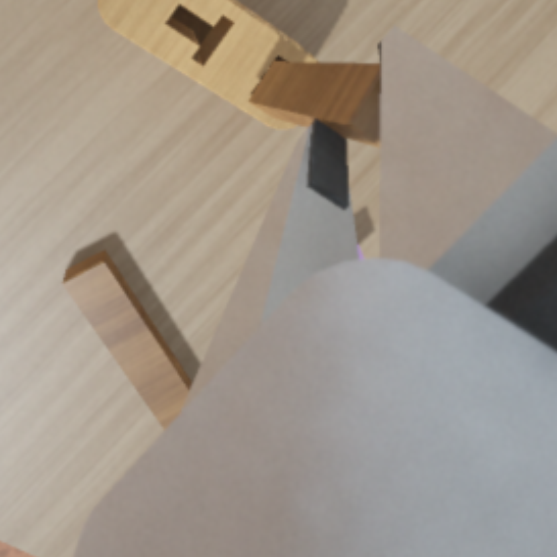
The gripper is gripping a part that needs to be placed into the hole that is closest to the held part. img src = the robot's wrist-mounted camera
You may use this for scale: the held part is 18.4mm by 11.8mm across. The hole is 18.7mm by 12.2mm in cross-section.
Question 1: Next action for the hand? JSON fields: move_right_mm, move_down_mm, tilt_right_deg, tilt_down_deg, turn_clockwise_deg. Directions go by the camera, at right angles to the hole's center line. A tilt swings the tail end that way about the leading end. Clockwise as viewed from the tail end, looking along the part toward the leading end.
{"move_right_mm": 2.9, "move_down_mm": -1.0, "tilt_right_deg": -7, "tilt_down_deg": 10, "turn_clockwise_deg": 0}
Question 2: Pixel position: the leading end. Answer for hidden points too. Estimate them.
[272, 89]
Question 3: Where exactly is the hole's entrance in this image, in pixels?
[277, 82]
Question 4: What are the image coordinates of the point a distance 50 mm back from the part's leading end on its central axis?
[314, 96]
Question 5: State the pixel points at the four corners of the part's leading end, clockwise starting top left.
[273, 64], [294, 78], [272, 115], [250, 101]
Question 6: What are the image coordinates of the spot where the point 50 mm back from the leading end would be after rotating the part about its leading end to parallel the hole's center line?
[298, 125]
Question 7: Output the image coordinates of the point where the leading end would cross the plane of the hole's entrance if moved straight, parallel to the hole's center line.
[269, 85]
